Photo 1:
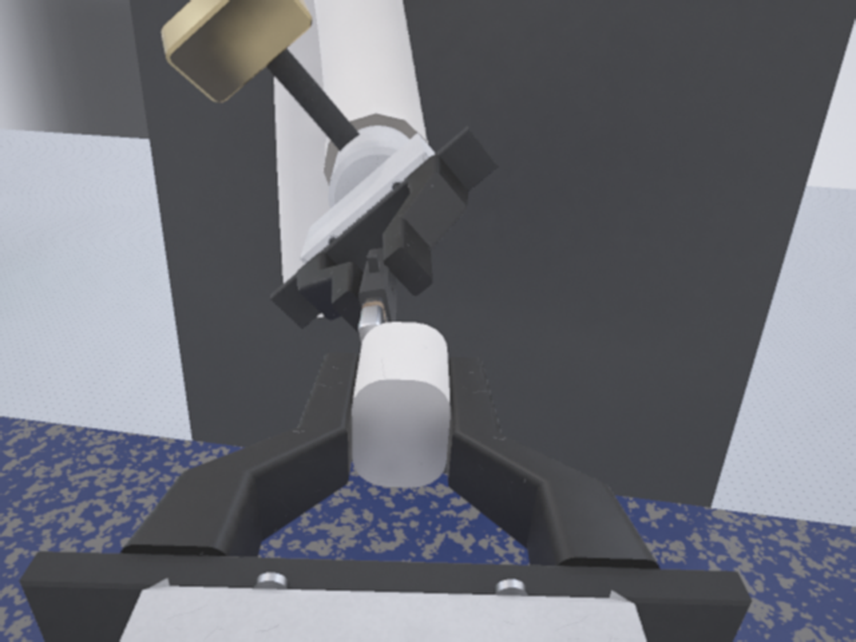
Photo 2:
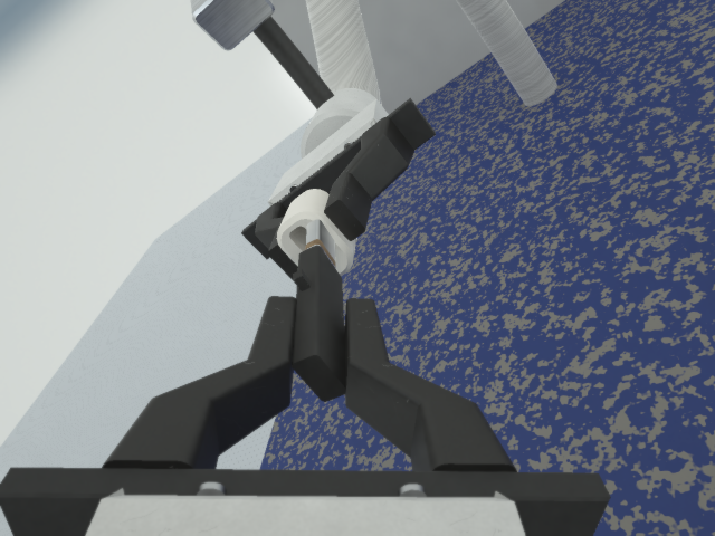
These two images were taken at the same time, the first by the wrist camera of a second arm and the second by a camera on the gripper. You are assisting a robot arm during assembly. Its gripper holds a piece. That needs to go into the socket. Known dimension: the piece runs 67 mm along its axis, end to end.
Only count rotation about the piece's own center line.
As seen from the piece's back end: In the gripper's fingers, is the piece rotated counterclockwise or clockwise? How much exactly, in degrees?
31° counterclockwise
